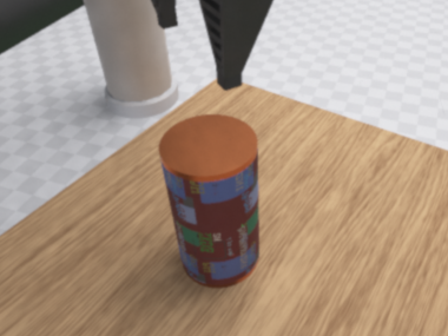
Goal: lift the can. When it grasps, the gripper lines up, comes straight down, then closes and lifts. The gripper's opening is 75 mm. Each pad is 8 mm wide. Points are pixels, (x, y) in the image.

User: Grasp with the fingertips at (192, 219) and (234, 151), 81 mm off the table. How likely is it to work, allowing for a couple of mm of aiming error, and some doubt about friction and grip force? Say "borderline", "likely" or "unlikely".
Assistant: borderline
